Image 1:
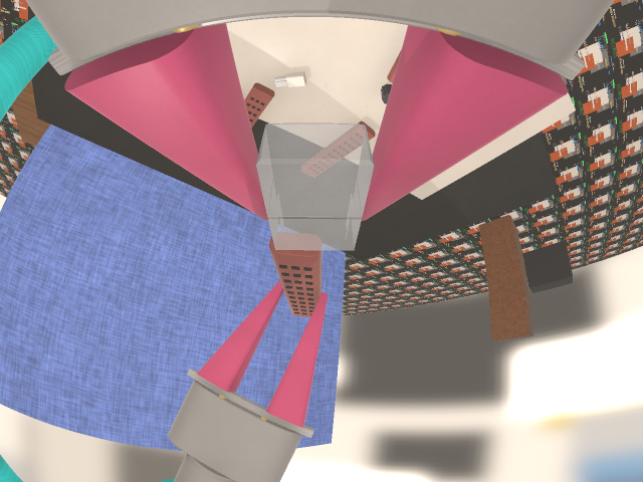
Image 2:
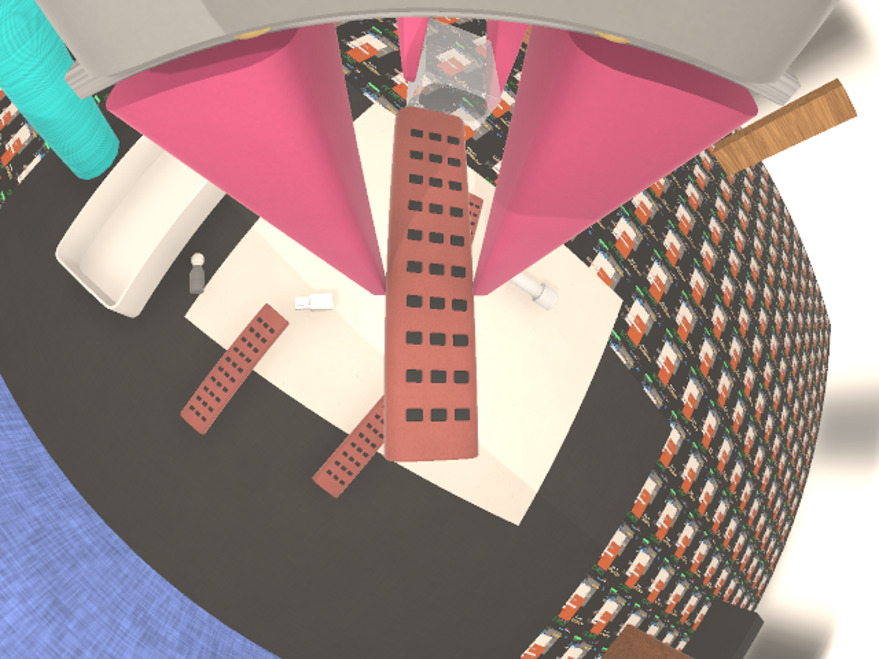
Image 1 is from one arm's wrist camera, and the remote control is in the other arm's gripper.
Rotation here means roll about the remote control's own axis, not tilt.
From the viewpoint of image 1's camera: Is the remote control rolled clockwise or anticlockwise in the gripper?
Anticlockwise
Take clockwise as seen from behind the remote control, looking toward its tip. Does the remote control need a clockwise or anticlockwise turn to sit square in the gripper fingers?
Anticlockwise
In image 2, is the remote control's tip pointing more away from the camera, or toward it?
Away
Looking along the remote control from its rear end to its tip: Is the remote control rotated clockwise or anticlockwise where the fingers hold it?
Clockwise
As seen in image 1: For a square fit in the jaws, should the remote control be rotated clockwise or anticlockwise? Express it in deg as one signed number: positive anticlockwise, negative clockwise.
-17
